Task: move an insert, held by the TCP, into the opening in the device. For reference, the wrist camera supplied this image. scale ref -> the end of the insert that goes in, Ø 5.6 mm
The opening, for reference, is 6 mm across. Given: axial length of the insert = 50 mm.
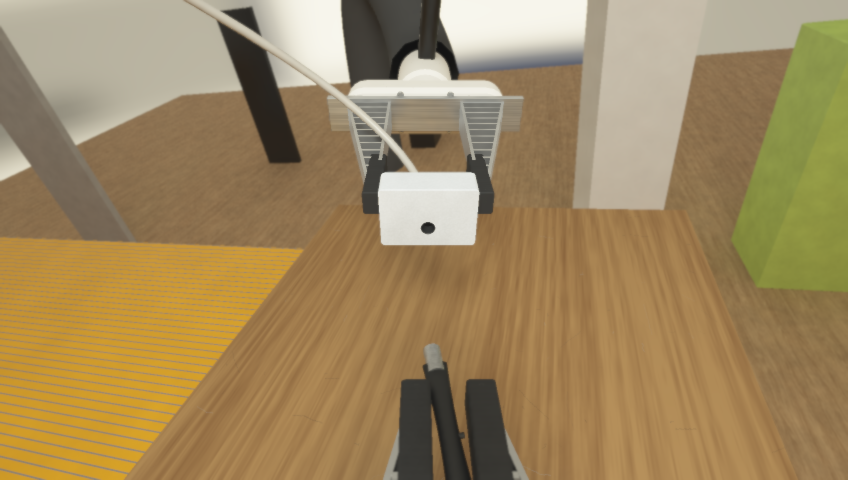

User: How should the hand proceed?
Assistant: Tilt the insert's rear end 8.4 degrees to the left and 5.2 degrees nearer to the camera, pivoting on its leading end. Move the insert 4.1 mm nearer to the camera. Then guide it straight in.
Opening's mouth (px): (428, 228)
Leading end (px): (431, 348)
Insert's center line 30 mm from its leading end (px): (450, 439)
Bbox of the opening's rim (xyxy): [421, 222, 434, 233]
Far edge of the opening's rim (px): (428, 233)
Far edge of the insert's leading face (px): (431, 353)
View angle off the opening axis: 33.3 degrees
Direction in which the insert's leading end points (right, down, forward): [-0.16, -0.63, 0.76]
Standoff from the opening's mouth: 64.9 mm
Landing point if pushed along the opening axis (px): (428, 235)
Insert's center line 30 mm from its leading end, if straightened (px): (433, 436)
